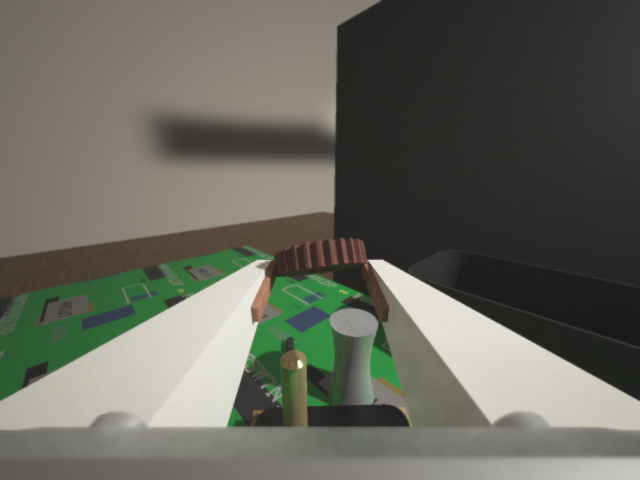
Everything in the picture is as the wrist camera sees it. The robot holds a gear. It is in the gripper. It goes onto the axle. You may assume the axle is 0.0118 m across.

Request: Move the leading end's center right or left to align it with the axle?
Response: left
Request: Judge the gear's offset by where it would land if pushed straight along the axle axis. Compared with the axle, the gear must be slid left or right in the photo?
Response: Left
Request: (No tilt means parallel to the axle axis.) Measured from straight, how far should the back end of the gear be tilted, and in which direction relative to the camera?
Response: 27°, toward the camera
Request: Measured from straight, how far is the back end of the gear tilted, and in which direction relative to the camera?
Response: 27°, away from the camera
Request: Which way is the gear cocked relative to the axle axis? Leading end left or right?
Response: right
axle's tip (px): (293, 356)
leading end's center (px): (321, 270)
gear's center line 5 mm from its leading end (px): (320, 258)
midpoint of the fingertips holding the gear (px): (320, 265)
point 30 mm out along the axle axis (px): (291, 295)
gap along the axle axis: 41.2 mm
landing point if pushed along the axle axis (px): (321, 355)
